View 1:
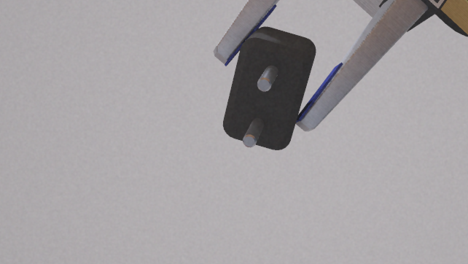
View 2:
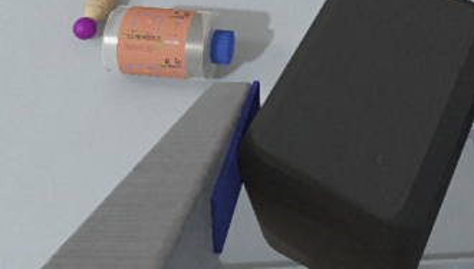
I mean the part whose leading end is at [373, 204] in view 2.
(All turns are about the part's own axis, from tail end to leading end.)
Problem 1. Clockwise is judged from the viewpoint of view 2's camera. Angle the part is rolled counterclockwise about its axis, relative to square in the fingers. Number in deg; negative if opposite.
-24.9
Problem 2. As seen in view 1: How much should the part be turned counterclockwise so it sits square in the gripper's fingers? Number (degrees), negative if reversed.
-24.9
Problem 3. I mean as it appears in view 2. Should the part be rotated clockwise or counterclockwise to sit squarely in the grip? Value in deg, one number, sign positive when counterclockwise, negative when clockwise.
24.9
